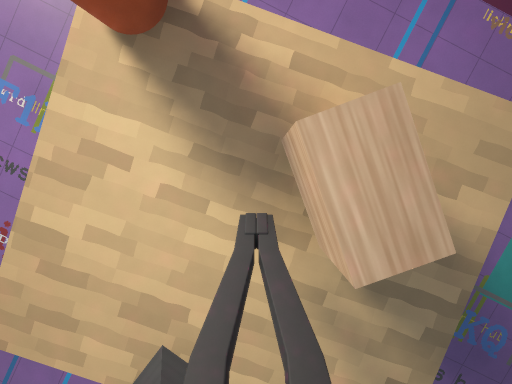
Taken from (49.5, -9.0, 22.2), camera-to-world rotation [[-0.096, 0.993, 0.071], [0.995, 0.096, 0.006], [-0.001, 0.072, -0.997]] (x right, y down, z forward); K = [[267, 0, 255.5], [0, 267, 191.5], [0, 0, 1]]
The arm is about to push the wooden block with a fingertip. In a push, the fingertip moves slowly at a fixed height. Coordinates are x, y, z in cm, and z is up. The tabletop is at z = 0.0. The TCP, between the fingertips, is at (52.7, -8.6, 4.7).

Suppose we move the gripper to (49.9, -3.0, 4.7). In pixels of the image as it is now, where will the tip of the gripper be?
(345, 186)

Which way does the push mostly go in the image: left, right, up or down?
right

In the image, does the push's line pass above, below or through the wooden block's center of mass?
Through it

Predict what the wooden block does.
It slides along with almost no turn.
